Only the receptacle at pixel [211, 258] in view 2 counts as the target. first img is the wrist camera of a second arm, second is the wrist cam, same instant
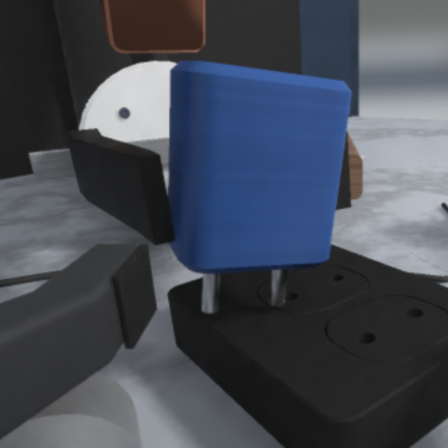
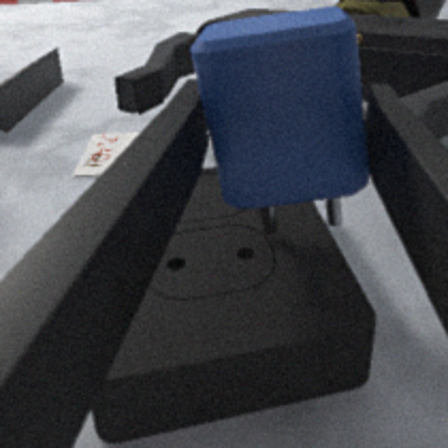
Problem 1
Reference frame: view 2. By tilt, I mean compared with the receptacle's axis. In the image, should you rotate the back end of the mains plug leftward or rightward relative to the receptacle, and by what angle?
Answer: Rightward, 9.2°
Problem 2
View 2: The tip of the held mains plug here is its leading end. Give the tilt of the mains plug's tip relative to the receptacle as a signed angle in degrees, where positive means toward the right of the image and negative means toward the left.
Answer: +9.2°
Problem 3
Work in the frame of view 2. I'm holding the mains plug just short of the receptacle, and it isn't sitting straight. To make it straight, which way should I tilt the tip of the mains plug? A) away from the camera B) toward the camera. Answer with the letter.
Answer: A
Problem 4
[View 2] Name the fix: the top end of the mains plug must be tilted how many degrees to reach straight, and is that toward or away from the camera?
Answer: 1.6 degrees toward the camera
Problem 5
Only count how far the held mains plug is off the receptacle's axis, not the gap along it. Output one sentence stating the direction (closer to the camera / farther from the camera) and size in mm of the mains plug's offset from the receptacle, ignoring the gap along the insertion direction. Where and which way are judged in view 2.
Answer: The mains plug is 8 mm farther from the camera.
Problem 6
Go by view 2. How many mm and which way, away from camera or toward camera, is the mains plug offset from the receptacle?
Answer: 8 mm away from the camera.
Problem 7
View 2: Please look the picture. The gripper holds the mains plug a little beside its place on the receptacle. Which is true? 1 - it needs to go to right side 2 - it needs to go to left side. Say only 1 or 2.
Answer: 2
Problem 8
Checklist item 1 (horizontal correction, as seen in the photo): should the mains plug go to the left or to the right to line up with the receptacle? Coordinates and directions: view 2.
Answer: Left
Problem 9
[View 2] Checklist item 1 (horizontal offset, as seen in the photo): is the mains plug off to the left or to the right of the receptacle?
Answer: Right
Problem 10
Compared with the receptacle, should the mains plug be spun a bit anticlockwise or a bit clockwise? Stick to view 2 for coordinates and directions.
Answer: anticlockwise
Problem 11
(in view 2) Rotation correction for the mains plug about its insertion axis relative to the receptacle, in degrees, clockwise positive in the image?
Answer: -14.1
